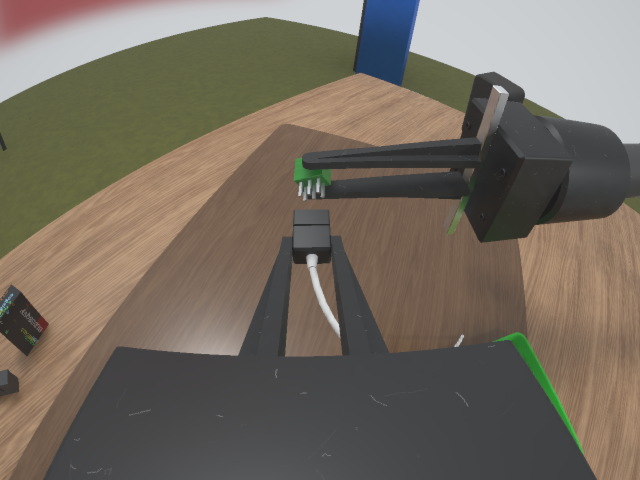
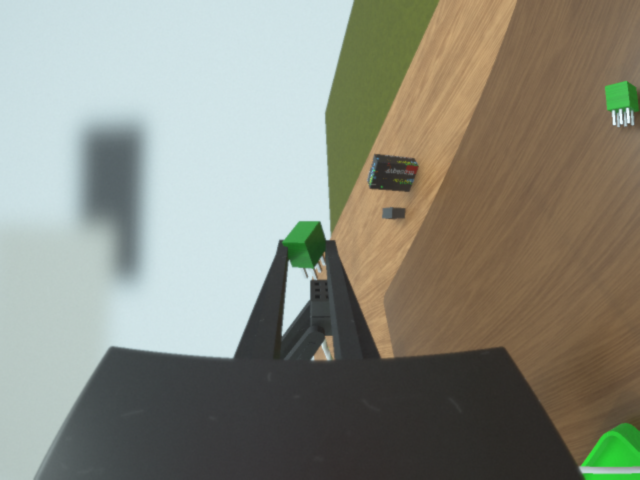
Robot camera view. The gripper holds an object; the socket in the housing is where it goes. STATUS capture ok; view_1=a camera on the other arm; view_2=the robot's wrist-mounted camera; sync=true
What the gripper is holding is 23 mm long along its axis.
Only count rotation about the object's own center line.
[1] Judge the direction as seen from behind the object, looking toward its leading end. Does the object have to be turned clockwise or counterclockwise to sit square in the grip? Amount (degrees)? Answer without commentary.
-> 26° counterclockwise
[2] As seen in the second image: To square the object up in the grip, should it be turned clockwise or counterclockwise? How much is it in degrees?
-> 26° counterclockwise
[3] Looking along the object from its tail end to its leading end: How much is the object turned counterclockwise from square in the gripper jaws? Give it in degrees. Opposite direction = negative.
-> -26
